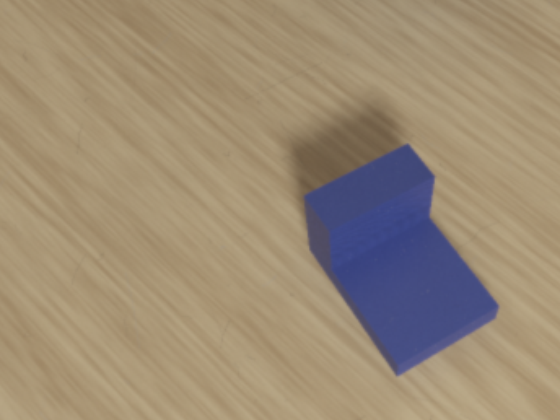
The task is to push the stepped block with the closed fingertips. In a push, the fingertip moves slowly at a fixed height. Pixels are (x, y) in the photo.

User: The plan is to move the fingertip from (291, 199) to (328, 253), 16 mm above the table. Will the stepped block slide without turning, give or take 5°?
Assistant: No

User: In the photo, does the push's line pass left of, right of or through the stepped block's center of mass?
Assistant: Left of it

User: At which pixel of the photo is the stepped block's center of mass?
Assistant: (388, 248)

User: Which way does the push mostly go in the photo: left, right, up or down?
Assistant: down
